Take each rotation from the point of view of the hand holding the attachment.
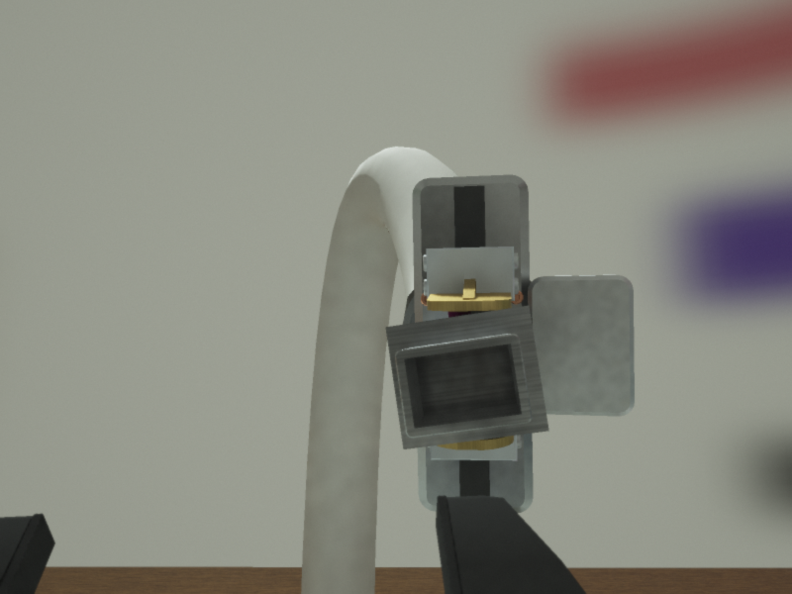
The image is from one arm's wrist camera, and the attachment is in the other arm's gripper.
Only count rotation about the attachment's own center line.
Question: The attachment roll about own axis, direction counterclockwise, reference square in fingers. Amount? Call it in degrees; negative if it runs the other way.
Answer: -7.8
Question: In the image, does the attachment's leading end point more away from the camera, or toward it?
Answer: toward
